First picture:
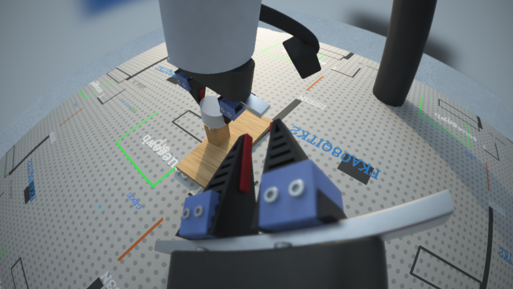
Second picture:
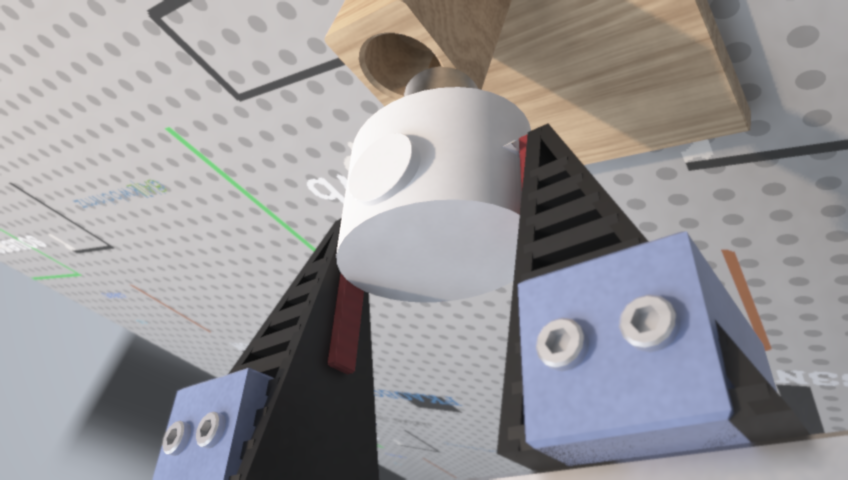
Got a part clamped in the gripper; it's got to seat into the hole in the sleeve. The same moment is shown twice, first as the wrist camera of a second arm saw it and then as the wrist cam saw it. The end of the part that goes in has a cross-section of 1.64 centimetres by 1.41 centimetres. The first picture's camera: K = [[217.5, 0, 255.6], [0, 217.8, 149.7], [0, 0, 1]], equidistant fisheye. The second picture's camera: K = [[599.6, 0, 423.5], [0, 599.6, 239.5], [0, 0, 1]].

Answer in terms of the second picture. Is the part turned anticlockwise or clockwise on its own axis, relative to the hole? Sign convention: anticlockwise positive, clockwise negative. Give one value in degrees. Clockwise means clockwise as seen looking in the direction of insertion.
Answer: -1.5
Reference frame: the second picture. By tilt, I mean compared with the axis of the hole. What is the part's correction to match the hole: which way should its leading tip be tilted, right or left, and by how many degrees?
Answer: Right, 12.2 degrees
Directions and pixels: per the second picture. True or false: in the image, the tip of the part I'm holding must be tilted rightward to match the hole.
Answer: True
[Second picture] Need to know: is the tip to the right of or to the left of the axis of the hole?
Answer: right
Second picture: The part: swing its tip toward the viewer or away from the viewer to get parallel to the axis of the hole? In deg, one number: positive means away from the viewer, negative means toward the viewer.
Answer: -8.4
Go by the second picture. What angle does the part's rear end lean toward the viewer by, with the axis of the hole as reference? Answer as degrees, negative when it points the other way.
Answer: 8.4
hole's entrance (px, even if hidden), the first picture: [215, 121]
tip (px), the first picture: [214, 125]
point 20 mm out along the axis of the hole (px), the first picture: [213, 109]
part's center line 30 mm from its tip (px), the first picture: [213, 109]
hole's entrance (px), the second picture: [401, 69]
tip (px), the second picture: [441, 95]
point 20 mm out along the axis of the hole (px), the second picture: [366, 150]
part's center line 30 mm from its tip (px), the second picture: [436, 223]
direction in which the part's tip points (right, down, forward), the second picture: [0.04, -0.82, 0.56]
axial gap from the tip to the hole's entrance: 1.9 mm
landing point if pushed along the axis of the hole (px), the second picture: [444, 88]
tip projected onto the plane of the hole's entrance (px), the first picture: [214, 126]
